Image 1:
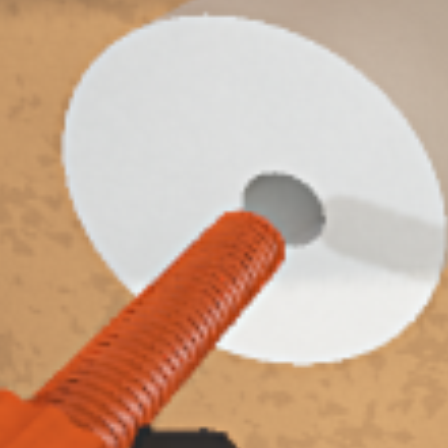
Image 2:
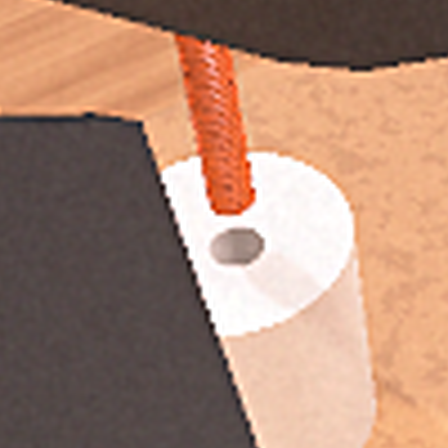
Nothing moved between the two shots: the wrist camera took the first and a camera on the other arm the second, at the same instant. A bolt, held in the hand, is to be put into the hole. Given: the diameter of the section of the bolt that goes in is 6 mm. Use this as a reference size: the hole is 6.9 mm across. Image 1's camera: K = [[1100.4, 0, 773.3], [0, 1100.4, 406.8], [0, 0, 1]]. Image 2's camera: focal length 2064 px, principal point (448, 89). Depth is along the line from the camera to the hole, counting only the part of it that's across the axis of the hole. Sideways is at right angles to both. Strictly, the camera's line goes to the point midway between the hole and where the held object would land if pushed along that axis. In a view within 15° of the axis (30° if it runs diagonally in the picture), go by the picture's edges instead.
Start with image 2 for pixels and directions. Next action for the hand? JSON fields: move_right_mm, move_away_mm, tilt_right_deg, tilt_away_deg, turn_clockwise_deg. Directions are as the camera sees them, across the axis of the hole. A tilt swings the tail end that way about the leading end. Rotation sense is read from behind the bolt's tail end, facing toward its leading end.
{"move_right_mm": -0.4, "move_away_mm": -0.2, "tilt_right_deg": 0, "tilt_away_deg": 0, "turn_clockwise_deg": 0}
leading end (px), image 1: (249, 243)
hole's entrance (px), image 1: (283, 210)
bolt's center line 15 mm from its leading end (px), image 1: (163, 335)
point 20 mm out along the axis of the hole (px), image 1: (179, 322)
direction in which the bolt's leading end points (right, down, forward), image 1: [0.00, -0.55, 0.84]
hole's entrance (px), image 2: (236, 246)
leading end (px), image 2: (232, 201)
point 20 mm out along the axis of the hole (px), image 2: (214, 126)
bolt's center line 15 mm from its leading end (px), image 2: (215, 108)
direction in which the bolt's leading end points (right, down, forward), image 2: [0.06, 0.75, 0.66]
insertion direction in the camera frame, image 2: [0.06, 0.75, 0.66]
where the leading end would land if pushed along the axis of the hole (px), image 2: (240, 244)
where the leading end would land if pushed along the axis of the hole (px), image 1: (284, 205)
